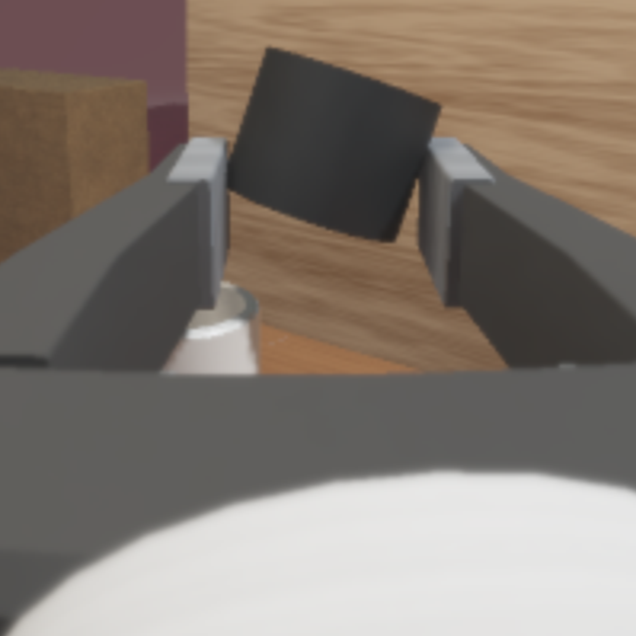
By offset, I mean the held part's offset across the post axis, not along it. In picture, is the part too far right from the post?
Yes
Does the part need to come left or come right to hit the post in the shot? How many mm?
Left, 28 mm
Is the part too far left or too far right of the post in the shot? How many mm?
Right, 28 mm
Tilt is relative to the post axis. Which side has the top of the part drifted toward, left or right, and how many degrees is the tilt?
Right, 19.1°
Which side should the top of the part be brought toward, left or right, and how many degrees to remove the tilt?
Left, 19.1°
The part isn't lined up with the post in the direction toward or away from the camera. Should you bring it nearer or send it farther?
Nearer
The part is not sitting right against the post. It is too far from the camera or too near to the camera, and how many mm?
Too far from the camera, by 5 mm.
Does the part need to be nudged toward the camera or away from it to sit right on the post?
Toward it
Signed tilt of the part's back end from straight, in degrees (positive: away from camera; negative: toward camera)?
+7.1°
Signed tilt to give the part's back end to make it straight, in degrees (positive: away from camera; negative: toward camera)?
-7.1°
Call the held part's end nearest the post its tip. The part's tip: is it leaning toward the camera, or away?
toward
